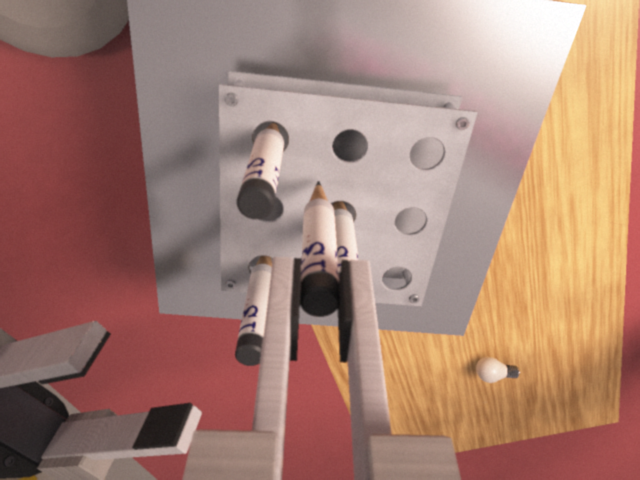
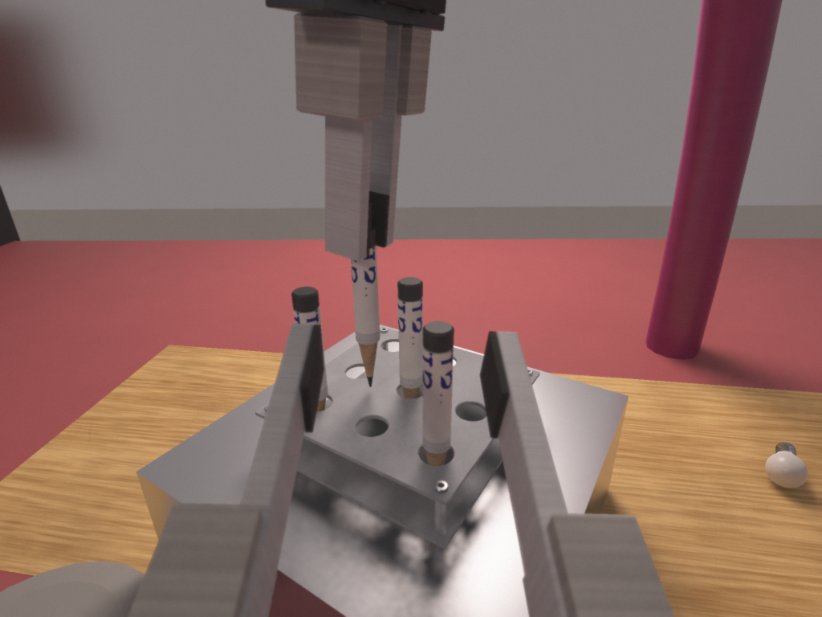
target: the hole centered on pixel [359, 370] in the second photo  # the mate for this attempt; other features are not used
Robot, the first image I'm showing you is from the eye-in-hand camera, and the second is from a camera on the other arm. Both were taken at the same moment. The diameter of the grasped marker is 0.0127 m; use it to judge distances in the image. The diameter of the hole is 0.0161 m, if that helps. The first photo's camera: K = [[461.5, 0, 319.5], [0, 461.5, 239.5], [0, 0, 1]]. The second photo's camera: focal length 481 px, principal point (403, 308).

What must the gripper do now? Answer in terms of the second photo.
Shift the grasped marker 6 mm to the left and 21 mm further from the camera. Then slide it straight in.
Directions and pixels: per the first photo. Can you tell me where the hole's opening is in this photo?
(349, 146)
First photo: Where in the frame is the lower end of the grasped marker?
(318, 182)
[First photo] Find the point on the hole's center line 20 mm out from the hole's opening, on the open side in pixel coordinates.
(352, 163)
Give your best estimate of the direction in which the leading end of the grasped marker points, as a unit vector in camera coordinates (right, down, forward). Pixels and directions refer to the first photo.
[-0.01, -0.53, 0.85]
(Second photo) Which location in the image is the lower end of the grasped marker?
(370, 386)
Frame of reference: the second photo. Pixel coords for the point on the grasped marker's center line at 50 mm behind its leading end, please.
(366, 302)
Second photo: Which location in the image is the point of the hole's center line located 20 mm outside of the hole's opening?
(357, 341)
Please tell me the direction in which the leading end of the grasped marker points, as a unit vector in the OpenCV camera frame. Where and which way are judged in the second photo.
[0.02, 0.91, 0.42]
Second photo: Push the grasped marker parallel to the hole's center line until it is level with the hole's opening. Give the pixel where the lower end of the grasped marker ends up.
(370, 390)
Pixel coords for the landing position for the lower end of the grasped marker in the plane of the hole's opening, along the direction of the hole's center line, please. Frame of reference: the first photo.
(318, 179)
